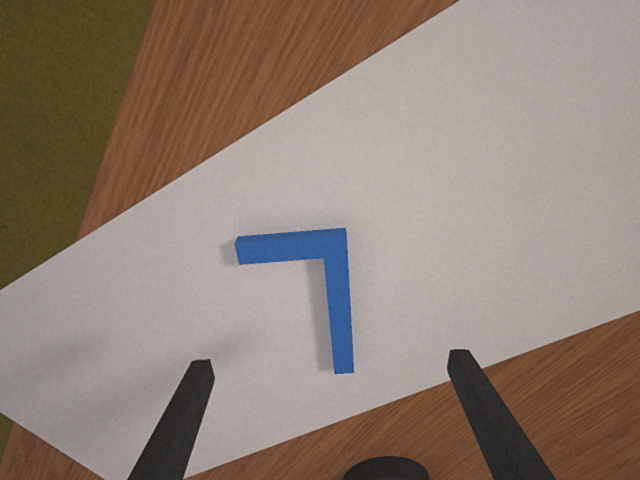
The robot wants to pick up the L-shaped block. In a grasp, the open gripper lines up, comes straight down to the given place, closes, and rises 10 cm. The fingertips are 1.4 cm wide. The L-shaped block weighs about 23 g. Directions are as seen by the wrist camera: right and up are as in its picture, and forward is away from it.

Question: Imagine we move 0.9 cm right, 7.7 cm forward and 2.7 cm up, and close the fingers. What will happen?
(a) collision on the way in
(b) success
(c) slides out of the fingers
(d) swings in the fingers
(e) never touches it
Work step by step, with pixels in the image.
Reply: Open fingertips: (265, 281) and (414, 274)
Their height above the table: 0.3 cm
Way in: clear.
The fingers overlap it by 0.7 cm from their tips.
Width at the pads: 1.4 cm
Once gripped, the pads press on it head-on.
Weight: about 23 g
Center of mass: (322, 290), 1.3 cm horizontally from the middle of where it's gripped
The pads can hold that.
Answer: b

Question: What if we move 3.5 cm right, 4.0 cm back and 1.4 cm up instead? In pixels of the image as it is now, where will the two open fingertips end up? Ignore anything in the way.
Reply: (283, 373) and (618, 360)

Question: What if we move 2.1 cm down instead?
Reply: (212, 418) and (448, 409)

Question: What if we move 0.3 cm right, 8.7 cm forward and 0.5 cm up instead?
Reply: (258, 311) and (401, 304)

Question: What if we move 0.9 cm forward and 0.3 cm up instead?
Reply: (219, 354) and (440, 345)

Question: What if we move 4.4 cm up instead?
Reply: (212, 266) and (448, 255)

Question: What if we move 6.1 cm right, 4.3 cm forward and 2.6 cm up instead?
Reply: (347, 291) and (526, 283)
